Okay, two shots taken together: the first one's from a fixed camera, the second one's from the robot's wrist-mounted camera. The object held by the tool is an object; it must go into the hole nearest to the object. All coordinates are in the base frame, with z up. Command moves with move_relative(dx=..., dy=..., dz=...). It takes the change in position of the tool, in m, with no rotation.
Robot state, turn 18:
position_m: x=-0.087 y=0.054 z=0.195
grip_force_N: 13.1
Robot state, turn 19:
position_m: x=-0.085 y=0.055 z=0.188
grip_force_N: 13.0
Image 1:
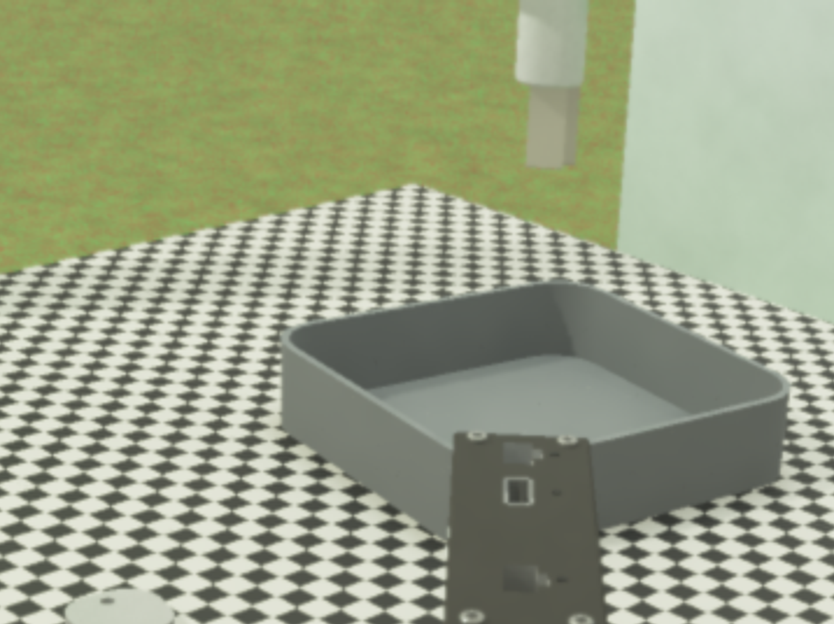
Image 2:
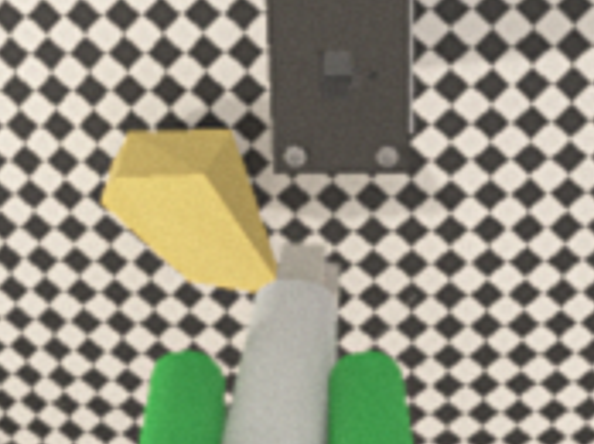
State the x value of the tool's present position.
-0.085 m
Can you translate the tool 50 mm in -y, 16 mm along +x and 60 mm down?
move_relative(dx=0.016, dy=-0.050, dz=-0.060)
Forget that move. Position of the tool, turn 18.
x=-0.087 y=0.054 z=0.195
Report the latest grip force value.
13.0 N
